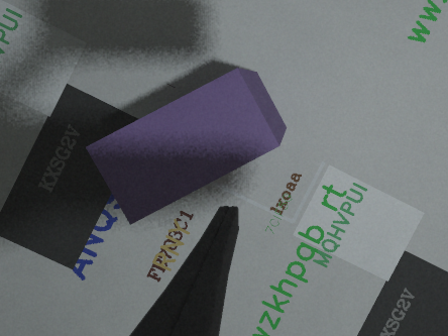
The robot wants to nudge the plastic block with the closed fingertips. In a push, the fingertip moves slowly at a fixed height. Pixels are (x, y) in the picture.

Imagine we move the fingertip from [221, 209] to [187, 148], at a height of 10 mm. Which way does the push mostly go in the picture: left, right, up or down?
up

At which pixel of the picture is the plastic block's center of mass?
[204, 135]

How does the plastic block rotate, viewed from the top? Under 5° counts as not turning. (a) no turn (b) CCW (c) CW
c
